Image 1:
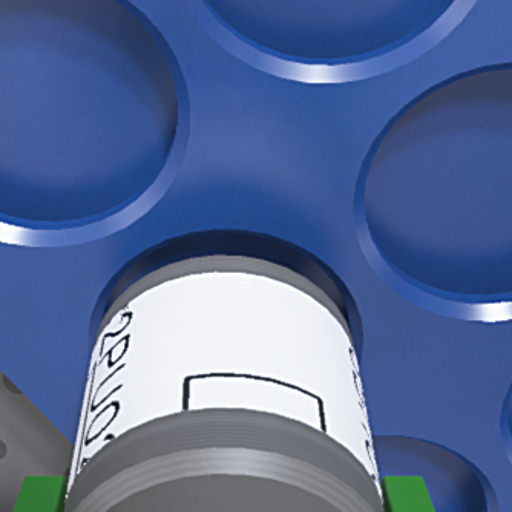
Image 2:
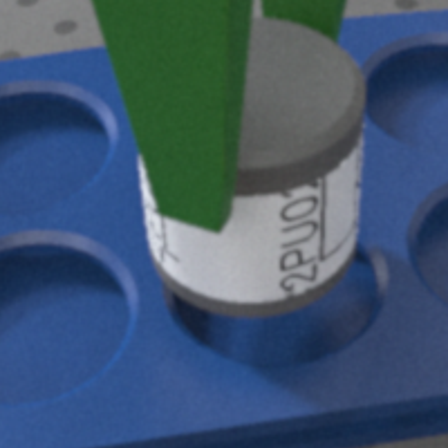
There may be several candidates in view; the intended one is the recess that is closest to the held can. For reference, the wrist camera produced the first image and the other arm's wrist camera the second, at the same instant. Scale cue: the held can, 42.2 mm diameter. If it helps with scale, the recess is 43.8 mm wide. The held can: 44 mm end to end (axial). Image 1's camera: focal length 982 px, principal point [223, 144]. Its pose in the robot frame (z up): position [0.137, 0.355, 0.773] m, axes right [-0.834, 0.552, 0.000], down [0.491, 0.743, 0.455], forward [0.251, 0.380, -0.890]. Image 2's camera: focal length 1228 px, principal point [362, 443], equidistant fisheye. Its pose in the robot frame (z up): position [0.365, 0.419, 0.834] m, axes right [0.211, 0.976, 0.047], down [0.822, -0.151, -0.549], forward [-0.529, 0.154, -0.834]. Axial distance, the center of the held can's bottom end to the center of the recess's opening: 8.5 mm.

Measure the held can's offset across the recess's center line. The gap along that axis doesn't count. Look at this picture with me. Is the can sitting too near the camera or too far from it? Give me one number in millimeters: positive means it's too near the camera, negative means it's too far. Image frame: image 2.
-1.7 mm

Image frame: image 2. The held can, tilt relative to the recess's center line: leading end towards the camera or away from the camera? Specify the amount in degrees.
0.0°

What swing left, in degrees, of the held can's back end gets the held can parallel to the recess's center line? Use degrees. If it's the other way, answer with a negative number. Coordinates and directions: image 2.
0.0

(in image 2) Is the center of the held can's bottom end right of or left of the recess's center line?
left

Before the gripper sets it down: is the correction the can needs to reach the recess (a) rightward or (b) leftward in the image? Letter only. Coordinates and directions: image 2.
a
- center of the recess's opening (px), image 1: [225, 346]
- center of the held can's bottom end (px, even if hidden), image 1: [223, 356]
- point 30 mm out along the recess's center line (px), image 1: [226, 477]
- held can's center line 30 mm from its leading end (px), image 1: [223, 499]
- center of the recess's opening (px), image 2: [275, 277]
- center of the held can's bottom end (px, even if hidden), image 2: [253, 244]
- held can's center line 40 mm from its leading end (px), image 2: [249, 97]
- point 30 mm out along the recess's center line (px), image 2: [273, 175]
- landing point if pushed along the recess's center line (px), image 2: [254, 271]
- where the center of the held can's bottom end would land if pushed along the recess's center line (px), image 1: [223, 324]

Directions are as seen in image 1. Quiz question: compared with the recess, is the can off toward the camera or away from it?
Toward it

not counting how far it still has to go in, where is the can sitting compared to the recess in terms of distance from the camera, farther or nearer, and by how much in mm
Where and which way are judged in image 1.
nearer, 4.6 mm
